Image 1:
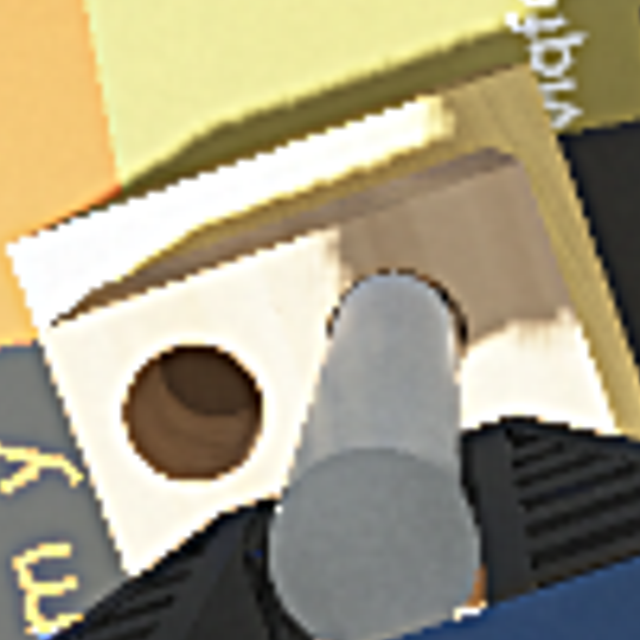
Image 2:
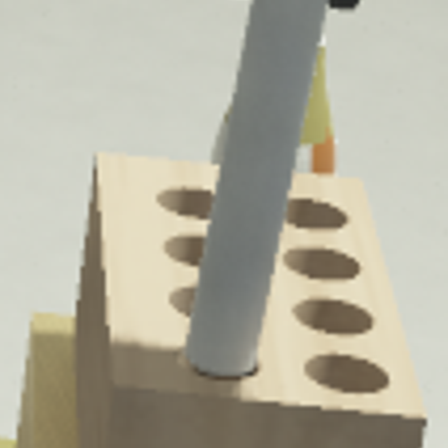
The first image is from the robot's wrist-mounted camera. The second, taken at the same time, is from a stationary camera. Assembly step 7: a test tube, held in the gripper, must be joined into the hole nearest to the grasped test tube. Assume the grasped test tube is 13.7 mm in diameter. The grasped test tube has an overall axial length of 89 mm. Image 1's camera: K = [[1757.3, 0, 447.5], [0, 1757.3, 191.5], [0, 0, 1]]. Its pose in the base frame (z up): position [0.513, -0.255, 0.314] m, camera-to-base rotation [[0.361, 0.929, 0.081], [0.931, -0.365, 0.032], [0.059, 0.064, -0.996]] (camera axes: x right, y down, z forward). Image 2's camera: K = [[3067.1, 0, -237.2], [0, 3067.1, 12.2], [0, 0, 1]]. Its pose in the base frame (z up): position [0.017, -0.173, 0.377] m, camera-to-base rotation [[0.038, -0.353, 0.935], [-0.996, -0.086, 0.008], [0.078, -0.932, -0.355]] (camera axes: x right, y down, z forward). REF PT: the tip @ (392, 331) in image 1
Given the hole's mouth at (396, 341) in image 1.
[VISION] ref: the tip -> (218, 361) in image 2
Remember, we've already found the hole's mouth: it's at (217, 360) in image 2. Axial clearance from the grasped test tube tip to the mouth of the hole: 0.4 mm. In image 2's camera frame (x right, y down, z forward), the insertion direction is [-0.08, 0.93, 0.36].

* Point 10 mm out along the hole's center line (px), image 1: (399, 354)
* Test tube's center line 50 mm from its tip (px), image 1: (384, 424)
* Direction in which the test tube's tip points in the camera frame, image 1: [-0.02, -0.08, 1.00]
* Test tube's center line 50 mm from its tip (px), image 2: (266, 121)
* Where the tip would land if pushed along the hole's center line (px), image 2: (218, 363)
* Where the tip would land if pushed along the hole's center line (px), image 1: (392, 330)
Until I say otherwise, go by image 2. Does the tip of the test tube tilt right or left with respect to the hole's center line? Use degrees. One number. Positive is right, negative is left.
-3
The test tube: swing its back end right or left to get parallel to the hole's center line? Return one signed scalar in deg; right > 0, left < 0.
-3
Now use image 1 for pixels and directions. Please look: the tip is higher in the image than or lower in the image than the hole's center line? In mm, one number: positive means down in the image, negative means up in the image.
-1
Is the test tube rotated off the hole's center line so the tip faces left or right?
Right
